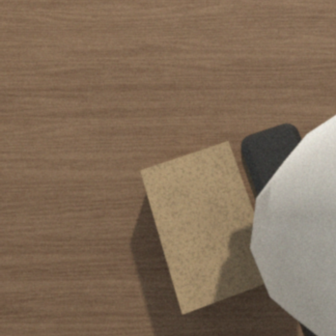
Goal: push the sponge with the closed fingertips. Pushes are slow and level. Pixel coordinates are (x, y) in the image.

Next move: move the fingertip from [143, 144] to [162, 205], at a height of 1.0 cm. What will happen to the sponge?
It slides, and turns counterclockwise by about 10° (seen from above).
